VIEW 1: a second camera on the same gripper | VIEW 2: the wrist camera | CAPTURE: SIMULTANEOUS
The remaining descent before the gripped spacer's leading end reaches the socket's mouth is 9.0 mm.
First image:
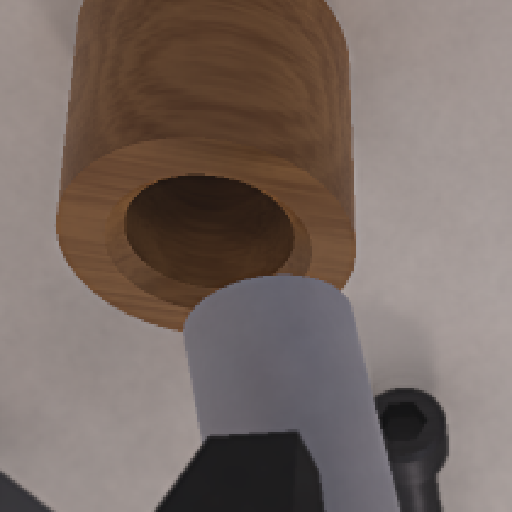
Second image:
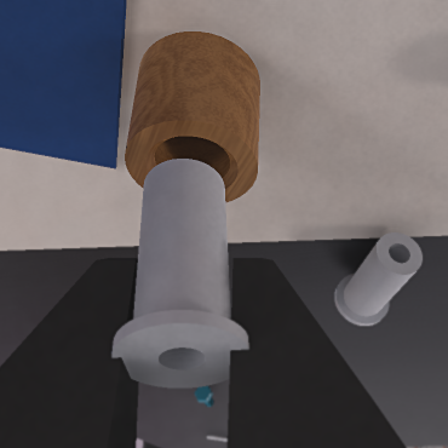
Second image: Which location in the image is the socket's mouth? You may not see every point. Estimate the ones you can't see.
(192,168)
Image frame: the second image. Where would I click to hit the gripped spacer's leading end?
(184,189)
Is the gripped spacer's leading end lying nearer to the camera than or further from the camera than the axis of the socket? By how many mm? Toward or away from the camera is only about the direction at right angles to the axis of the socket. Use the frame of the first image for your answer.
nearer, 1.7 mm
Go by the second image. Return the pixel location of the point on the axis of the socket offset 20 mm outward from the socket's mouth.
(183,260)
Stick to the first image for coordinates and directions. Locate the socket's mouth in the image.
(210,249)
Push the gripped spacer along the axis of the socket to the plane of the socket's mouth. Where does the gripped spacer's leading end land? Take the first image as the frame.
(269,240)
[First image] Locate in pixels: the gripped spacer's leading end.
(269,327)
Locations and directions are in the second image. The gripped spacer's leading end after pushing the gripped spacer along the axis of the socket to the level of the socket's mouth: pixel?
(188,149)
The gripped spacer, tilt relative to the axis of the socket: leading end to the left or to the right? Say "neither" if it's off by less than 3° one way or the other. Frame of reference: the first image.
left
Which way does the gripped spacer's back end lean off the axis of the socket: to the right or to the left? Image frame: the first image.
right
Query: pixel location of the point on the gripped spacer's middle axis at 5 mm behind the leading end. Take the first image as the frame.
(280,379)
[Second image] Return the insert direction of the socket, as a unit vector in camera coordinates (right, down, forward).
[0.02, -0.90, 0.44]
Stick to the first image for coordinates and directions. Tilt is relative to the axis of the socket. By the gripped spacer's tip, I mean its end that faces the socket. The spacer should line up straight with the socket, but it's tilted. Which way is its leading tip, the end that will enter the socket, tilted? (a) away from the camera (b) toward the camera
b
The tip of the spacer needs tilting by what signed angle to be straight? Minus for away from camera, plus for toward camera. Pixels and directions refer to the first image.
-2°
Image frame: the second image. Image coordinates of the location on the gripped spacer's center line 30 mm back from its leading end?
(182,340)
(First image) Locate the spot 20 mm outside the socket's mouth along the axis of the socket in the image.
(203,452)
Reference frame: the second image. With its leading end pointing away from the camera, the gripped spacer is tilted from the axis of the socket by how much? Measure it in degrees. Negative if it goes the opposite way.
10
